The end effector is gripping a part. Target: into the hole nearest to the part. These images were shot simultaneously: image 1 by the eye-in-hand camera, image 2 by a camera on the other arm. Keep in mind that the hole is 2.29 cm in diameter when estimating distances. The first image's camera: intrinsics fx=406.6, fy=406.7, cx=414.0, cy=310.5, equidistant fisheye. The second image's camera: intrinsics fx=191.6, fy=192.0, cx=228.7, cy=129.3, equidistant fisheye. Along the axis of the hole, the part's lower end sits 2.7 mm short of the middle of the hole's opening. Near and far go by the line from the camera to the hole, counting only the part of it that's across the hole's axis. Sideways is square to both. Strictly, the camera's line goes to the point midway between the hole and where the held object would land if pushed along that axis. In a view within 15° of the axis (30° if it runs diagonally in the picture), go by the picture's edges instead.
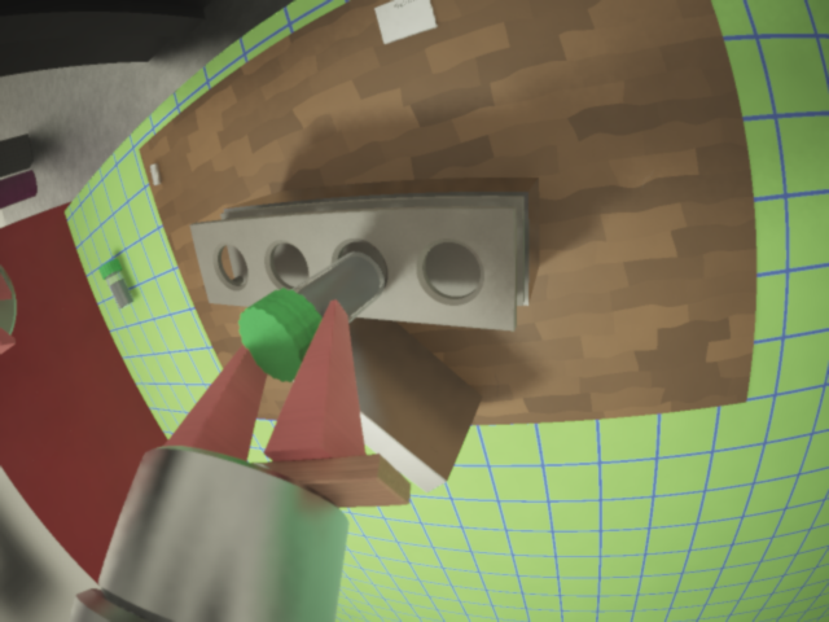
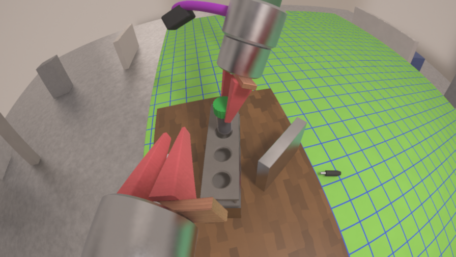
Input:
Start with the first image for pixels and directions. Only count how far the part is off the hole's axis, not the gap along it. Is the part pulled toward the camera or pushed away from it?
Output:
pulled
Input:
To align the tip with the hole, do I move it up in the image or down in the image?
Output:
Up
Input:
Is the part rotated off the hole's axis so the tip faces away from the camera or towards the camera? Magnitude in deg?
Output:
Towards, 7°
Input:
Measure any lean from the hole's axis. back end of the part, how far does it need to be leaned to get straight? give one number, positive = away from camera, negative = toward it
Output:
-7°
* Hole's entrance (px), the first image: (358, 269)
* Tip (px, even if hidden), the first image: (362, 276)
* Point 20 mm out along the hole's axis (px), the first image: (332, 287)
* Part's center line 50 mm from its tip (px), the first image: (277, 339)
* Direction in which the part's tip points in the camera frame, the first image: [0.45, -0.46, 0.77]
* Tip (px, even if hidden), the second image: (224, 128)
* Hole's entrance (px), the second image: (223, 131)
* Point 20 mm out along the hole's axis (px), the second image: (222, 122)
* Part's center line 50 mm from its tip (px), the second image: (223, 106)
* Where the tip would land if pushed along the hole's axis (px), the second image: (224, 130)
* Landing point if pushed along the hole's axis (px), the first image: (365, 274)
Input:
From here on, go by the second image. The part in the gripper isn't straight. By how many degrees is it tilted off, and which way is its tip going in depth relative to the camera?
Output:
6°, tip away from the camera
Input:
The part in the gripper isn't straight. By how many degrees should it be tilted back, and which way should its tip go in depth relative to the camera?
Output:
6°, tip toward the camera
